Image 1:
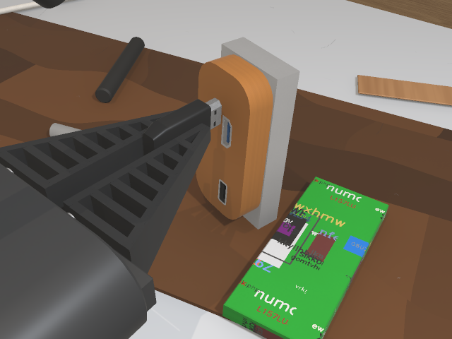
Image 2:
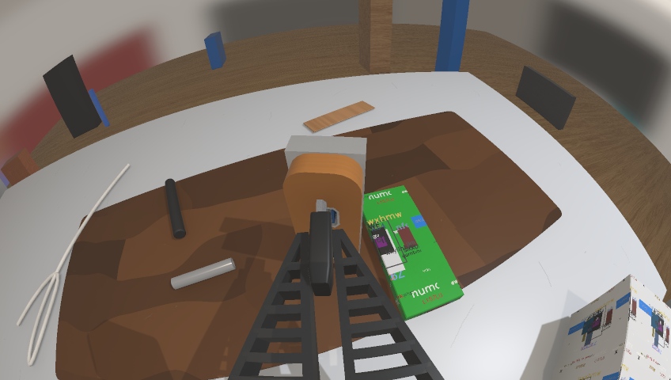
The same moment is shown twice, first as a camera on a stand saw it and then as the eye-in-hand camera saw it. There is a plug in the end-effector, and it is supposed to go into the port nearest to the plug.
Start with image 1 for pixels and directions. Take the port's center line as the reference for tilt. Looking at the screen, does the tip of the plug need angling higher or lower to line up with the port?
Lower
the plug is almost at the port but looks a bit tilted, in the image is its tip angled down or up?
its tip is angled up.
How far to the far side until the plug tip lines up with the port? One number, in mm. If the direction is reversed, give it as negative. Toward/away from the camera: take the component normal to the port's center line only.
4
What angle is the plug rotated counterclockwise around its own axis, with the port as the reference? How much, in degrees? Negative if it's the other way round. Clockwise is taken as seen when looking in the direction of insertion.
0
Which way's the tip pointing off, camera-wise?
Away from the camera.
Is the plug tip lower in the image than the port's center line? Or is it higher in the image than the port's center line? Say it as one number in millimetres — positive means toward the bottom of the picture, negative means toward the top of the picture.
-10
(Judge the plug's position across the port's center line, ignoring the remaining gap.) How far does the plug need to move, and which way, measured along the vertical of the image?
10 mm toward the bottom
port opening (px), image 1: [226, 133]
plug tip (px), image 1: [218, 112]
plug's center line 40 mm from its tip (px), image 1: [151, 149]
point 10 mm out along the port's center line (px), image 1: [209, 140]
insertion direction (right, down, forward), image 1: [0.78, -0.36, 0.51]
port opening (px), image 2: [332, 218]
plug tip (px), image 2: [322, 208]
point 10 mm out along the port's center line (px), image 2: [329, 234]
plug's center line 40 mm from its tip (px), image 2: [321, 287]
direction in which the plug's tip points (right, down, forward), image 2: [-0.01, -0.73, 0.69]
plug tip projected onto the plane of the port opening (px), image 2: [323, 204]
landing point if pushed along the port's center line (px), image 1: [222, 110]
